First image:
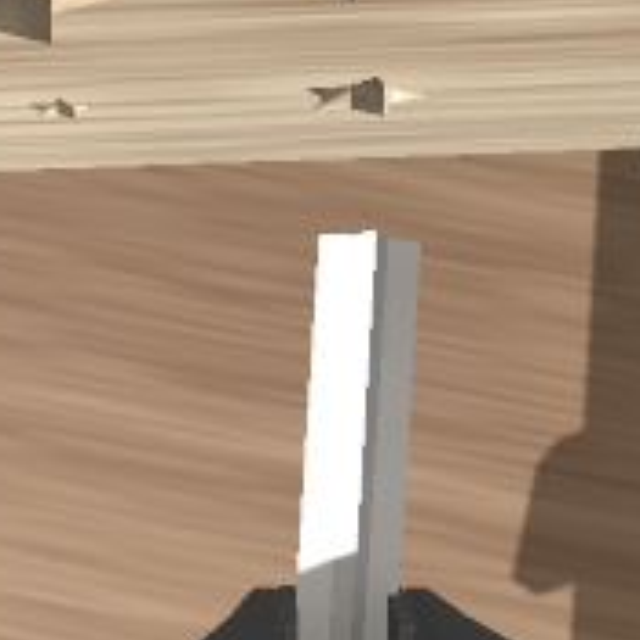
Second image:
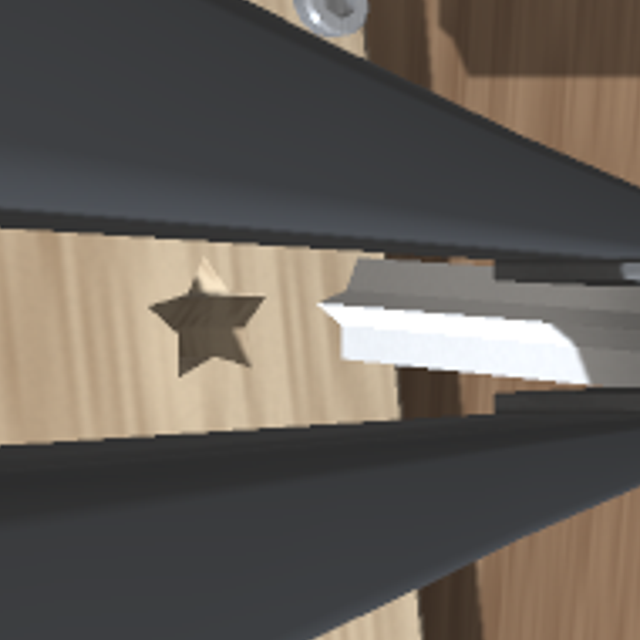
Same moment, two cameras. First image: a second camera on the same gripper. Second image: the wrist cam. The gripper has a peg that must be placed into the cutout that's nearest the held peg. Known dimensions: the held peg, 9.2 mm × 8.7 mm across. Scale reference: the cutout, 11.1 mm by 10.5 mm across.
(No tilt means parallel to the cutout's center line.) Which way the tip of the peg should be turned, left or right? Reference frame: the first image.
It should be turned to the left.
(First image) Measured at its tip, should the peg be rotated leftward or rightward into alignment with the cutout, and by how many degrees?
Leftward, 4°
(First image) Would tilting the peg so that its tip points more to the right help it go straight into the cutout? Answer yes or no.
no
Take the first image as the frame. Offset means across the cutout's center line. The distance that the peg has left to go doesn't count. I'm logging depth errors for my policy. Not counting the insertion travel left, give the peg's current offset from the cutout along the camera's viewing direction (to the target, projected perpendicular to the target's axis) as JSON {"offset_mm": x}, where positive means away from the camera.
{"offset_mm": 7.4}
